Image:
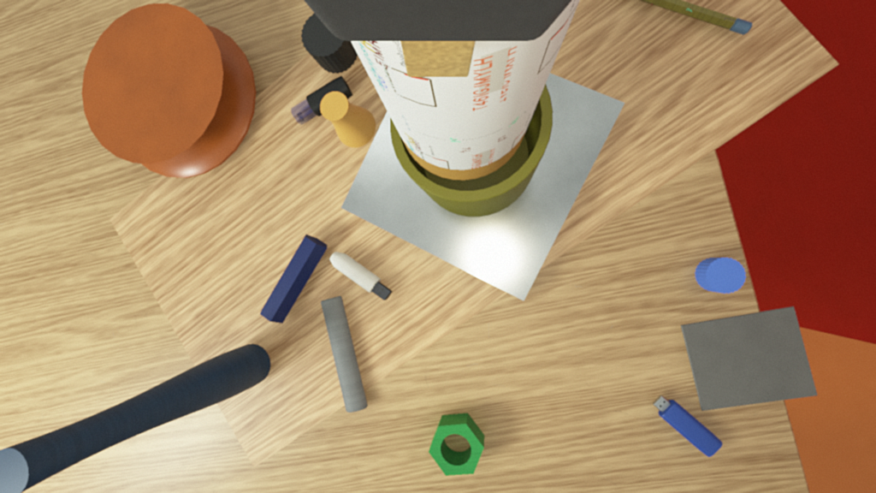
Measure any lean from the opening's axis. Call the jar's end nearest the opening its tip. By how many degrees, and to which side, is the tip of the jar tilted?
4° to the left
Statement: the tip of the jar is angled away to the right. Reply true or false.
false
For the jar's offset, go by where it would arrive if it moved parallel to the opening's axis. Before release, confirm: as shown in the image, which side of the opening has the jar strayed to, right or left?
Left
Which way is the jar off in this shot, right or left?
It's off to the left.
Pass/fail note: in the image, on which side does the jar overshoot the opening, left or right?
Left
